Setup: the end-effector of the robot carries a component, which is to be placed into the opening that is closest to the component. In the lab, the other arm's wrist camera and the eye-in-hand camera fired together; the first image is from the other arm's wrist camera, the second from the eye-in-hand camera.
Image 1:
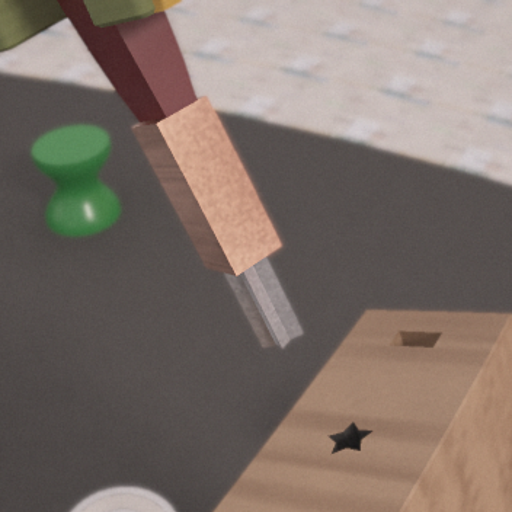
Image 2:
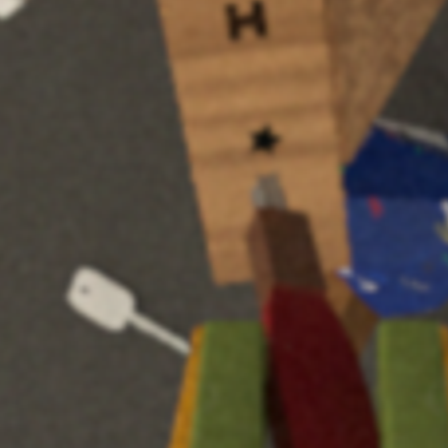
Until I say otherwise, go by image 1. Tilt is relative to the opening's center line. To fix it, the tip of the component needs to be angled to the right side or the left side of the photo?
It needs to be angled to the left side.
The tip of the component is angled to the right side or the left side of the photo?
It is angled to the right side.
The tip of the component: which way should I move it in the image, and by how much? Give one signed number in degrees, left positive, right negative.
3°
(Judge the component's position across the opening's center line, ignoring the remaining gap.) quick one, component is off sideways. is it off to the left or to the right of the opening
to the left
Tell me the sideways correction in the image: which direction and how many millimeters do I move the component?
Right, 2.8 mm
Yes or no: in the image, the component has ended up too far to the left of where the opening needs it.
Yes
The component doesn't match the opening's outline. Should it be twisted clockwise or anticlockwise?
anticlockwise
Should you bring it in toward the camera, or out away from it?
Out away from it
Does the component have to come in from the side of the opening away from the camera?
No
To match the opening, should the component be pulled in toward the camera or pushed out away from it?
Pushed out
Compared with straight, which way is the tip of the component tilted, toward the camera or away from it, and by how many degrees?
Toward the camera, 5°
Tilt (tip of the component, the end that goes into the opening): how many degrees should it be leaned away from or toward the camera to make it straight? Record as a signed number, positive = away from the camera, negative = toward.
5°
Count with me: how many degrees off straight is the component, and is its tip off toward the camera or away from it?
5 degrees, toward the camera.
